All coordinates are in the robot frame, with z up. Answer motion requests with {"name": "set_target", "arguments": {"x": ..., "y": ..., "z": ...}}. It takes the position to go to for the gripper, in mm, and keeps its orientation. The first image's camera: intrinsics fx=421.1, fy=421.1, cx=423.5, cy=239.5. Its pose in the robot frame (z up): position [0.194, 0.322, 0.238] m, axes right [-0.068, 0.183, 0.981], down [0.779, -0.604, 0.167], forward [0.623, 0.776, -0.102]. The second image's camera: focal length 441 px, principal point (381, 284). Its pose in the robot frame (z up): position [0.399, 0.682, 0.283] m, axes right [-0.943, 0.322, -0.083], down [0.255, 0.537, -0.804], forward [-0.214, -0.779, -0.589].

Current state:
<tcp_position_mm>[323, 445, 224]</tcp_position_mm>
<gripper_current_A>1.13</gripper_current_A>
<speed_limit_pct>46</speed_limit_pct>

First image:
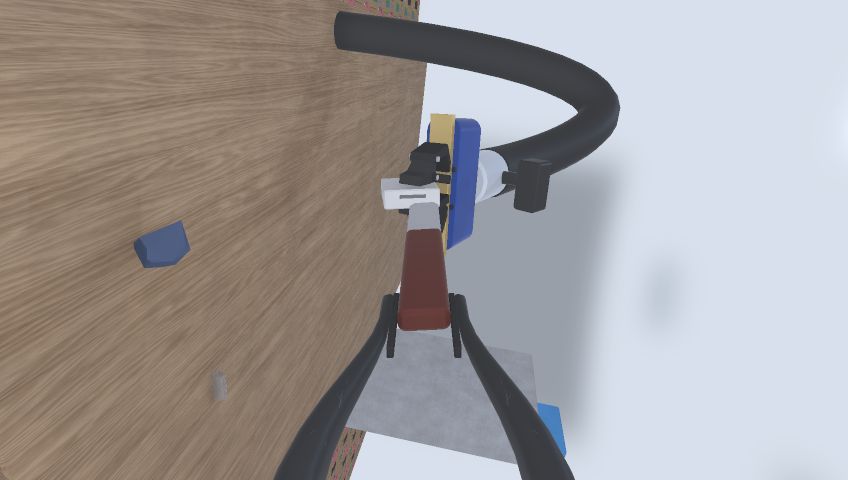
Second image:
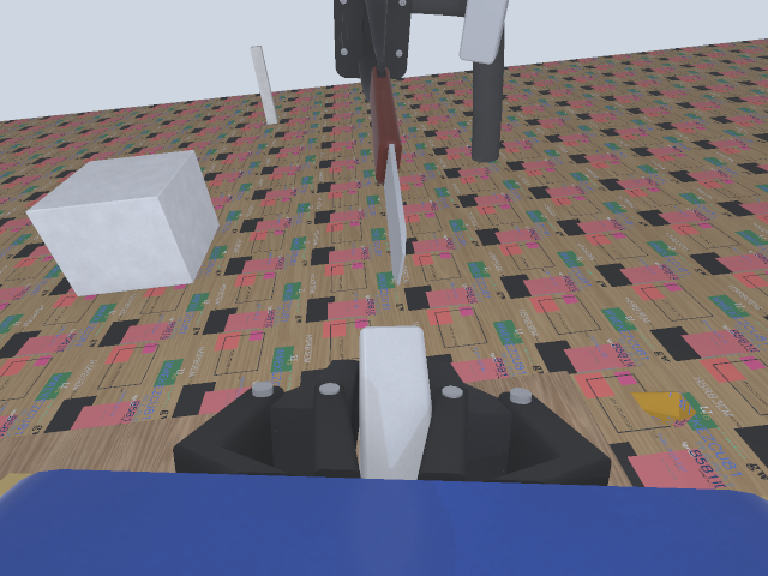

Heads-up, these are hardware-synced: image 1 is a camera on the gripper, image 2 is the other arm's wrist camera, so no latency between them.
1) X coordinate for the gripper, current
323 mm
